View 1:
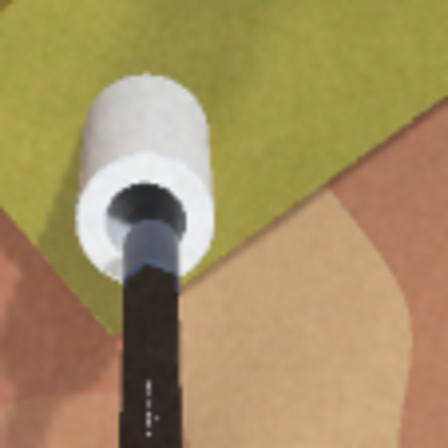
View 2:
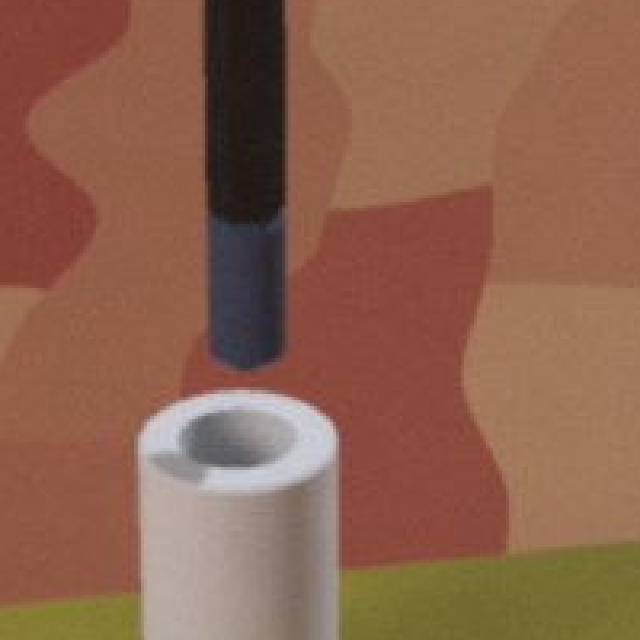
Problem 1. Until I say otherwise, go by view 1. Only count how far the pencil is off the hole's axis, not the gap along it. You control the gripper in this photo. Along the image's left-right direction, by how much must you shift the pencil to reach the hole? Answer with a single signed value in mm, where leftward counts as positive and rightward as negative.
+1 mm
